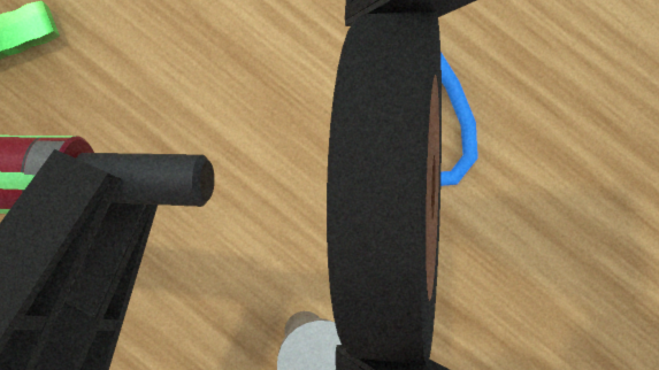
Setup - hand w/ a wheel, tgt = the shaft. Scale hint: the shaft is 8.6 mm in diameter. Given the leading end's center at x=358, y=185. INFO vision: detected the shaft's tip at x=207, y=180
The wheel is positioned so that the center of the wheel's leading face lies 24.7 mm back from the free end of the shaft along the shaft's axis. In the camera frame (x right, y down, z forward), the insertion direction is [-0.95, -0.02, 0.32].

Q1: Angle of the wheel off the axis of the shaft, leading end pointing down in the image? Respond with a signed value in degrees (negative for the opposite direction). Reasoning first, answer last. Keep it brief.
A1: Leading end at x=358, y=185
10 mm back along its center line: x=426, y=187
If it were straight, that would be at x=426, y=187
The difference has a component of 0.0 px down in the image
At about 6.77 px/mm, that's 0.0 / 6.77 = 0.0 mm
Its rear end leans asin(0.0 / 10) = 0° that way
Final answer: 0
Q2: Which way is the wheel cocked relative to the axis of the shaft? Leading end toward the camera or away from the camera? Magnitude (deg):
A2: 0°
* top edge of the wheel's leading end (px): x=363, y=19
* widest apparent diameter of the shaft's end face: 40 px
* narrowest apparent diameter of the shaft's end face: 15 px
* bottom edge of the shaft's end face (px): x=206, y=201
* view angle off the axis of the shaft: 69°
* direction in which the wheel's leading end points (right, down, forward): [-0.95, -0.02, 0.32]
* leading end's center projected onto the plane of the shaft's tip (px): x=207, y=180
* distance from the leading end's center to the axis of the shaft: 0.0 mm
